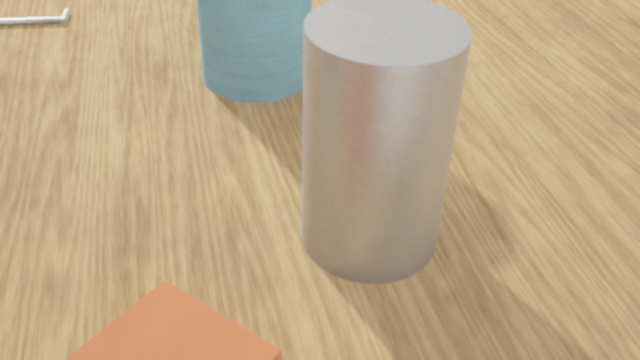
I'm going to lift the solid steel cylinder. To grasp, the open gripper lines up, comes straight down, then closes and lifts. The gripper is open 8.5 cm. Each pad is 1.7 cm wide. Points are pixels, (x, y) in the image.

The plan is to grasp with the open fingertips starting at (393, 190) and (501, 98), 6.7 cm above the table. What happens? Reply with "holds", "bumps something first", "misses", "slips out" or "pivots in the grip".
slips out
